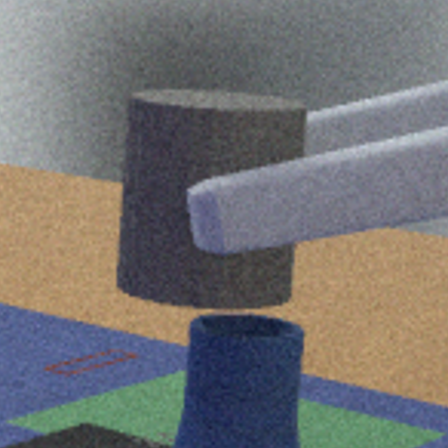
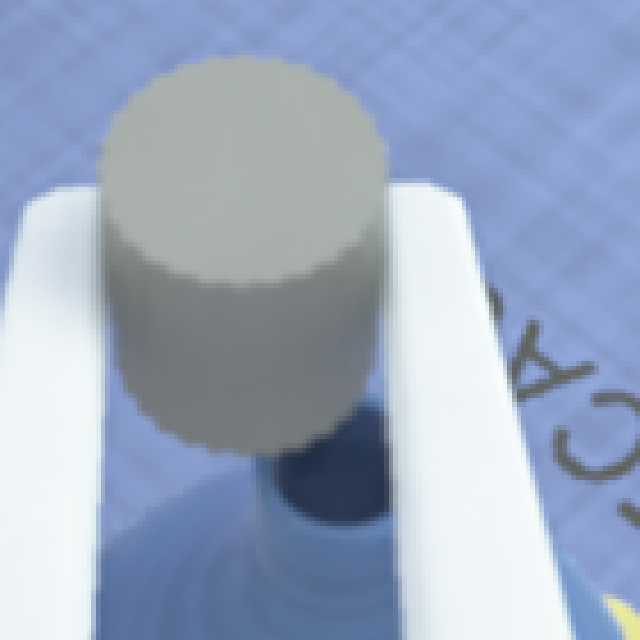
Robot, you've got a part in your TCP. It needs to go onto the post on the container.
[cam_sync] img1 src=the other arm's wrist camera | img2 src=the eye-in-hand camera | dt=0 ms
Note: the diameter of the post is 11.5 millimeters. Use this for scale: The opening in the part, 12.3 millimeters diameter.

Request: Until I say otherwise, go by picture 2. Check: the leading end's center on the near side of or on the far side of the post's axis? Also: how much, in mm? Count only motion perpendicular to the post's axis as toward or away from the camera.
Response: far side, 5.9 mm
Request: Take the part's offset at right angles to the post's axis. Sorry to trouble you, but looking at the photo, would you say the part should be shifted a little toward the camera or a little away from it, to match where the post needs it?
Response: toward
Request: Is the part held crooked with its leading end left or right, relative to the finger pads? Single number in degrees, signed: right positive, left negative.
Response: 0.0
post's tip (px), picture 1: (247, 325)
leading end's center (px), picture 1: (203, 290)
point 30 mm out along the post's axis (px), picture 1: (271, 23)
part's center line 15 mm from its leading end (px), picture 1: (214, 135)
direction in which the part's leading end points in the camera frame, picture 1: [-0.04, 0.98, 0.22]
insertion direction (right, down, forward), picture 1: [-0.04, 0.98, 0.22]
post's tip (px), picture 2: (343, 463)
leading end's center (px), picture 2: (245, 343)
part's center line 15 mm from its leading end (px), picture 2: (243, 201)
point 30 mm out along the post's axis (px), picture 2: (355, 175)
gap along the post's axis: 4.7 mm
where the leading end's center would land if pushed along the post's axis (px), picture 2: (246, 384)
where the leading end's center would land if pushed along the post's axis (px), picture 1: (199, 338)
